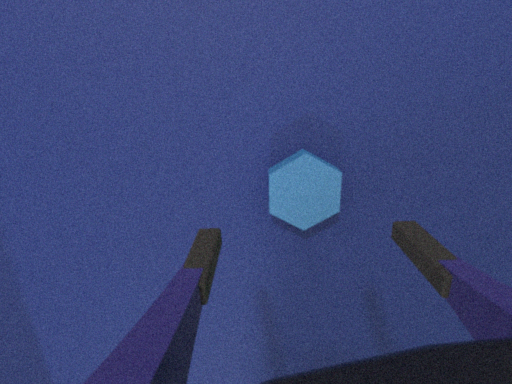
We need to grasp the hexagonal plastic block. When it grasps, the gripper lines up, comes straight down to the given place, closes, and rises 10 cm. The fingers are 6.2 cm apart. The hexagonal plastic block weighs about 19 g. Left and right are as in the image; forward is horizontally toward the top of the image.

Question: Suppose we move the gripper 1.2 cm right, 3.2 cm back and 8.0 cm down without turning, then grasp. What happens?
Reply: It slips out as the fingers close.

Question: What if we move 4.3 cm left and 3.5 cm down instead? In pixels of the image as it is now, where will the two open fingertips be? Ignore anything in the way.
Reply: [141, 200] and [269, 195]

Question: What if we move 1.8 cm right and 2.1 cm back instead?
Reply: [270, 284] and [430, 279]

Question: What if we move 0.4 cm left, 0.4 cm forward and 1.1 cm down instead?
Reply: [213, 214] and [369, 208]

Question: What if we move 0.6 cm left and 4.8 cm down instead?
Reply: [221, 192] and [340, 187]

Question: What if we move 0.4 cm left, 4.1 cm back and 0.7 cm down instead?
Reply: [217, 310] and [360, 305]

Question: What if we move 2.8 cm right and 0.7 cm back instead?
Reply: [296, 253] and [464, 247]

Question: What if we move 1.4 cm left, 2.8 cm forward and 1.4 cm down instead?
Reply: [187, 153] and [349, 146]

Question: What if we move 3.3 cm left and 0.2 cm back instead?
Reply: [135, 239] and [301, 233]
